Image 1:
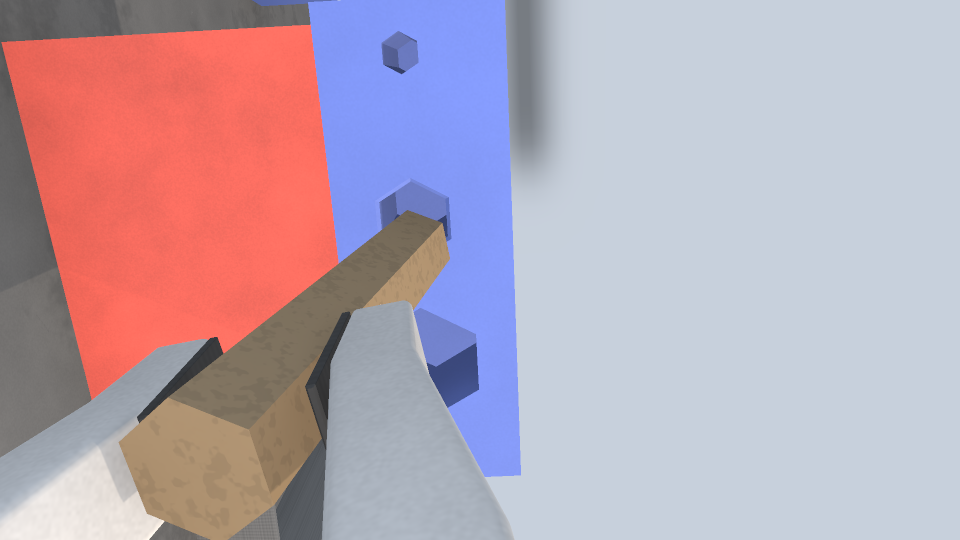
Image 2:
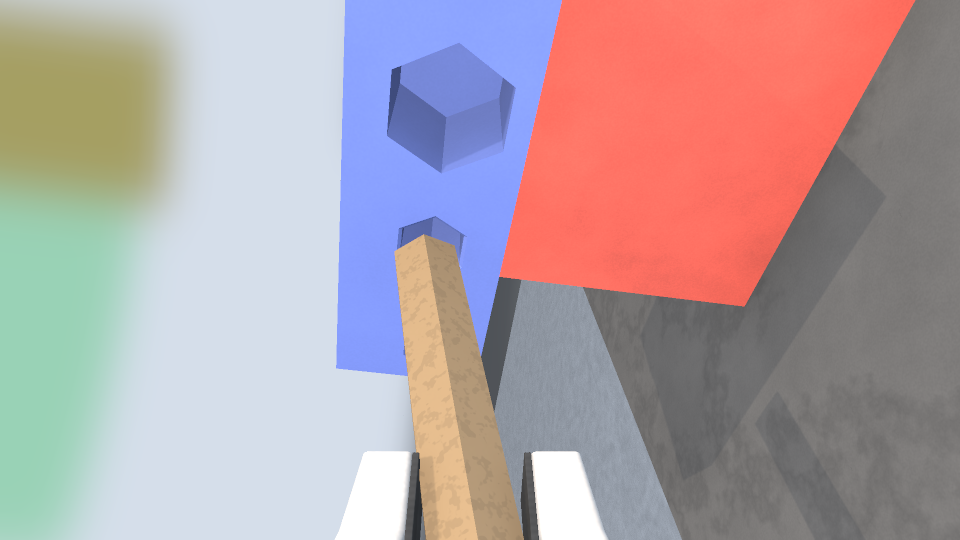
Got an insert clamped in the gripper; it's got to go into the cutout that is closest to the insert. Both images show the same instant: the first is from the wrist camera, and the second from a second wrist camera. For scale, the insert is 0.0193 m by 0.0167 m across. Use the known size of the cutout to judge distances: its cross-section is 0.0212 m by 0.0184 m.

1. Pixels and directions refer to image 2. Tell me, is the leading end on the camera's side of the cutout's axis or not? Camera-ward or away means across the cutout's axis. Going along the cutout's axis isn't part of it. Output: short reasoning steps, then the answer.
Image 2: leading end at [425, 262], cutout at [431, 248]
Image 1: leading end at [415, 245], cutout at [413, 220]
Let g be the gap along the axis, d the offset away from image 2's camera, and s the offset to the right in image 2
s ≈ -1.2 mm
In image 2 it looks 3.9 mm out along the axis: 0.59 g + 0.81 d = 3.9
In image 1 it looks 5.9 mm out along the axis: 0.23 g - 0.85 d + 0.47 s = 5.9
Solving: g = 12.4 mm, d = -4.2 mm
Answer: yes
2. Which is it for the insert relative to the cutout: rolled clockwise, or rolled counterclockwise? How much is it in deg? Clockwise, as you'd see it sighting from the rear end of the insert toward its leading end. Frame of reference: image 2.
9° counterclockwise
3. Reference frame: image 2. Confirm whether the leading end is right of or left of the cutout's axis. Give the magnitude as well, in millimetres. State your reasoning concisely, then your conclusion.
Leading end at [425, 262], cutout at [431, 248]
Gap along the axis ≈ 12.4 mm
Pushed straight in, it lands at [428, 236]
Its miss has a component of 4.2 px left
Scale that way ≈ 3.36 px/mm
Offset = 4.2 / 3.36 = 1.2 mm
Answer: 1.2 mm left
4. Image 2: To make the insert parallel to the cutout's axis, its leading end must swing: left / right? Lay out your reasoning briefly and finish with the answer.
Leading end at [425, 262]
50 mm back along its center line: [449, 401]
If it were straight, that would be at [410, 401]
The difference has a component of 38.2 px right
At about 4.56 px/mm, that's 38.2 / 4.56 = 8.4 mm
Its rear end leans asin(8.4 / 50) = 10° that way, so its leading end points left
Answer: right
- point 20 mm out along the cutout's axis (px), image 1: [406, 237]
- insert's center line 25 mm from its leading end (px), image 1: [387, 275]
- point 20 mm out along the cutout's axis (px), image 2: [427, 291]
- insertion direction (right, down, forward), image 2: [0.01, -0.62, 0.79]
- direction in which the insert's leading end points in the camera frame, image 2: [-0.16, -0.62, 0.76]
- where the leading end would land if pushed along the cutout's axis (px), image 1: [419, 234]
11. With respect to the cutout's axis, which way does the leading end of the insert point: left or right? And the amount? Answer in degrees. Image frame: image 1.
10° right
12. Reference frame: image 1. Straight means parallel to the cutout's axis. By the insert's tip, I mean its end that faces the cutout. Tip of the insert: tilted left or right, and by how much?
Right by 10°
